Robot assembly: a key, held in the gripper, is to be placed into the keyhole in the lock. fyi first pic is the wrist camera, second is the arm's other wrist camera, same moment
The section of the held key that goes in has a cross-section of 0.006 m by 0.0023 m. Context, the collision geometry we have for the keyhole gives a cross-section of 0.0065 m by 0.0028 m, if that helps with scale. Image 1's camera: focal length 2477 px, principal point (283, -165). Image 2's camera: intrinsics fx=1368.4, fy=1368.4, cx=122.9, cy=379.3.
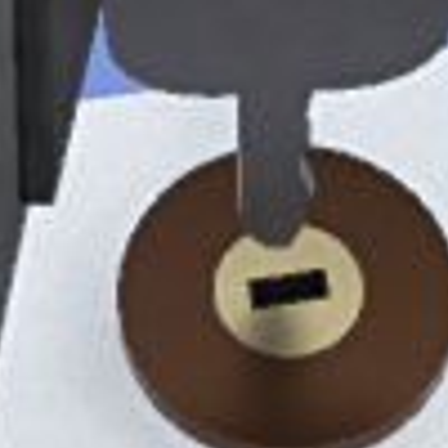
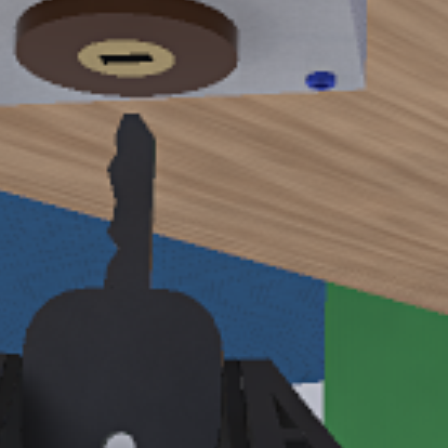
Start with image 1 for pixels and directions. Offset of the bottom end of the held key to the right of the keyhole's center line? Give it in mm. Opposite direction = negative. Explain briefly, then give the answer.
Tip at (277, 235), keyhole at (288, 289)
Gap along the axis ≈ 7.1 mm
Pushed straight in, it lands at (276, 280)
Its miss has a component of 12.1 px to the left
Scale that way ≈ 12.33 px/mm
Offset = 12.1 / 12.33 = 1.0 mm
Answer: -1.0
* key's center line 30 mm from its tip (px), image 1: (278, 11)
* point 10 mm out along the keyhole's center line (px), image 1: (289, 225)
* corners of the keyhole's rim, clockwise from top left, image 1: (246, 280), (324, 267), (331, 298), (251, 310)
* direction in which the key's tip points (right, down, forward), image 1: [-0.01, 0.64, 0.76]
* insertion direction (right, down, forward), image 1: [-0.01, 0.63, 0.77]
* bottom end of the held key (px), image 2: (132, 115)
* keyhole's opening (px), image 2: (126, 58)
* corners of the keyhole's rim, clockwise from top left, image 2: (98, 55), (149, 52), (154, 61), (103, 63)
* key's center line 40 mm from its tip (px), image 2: (120, 435)
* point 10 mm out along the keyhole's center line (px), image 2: (123, 135)
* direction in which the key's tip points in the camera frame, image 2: [0.04, -0.99, 0.13]
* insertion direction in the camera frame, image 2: [0.04, -0.99, 0.14]
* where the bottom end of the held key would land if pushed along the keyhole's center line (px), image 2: (134, 61)
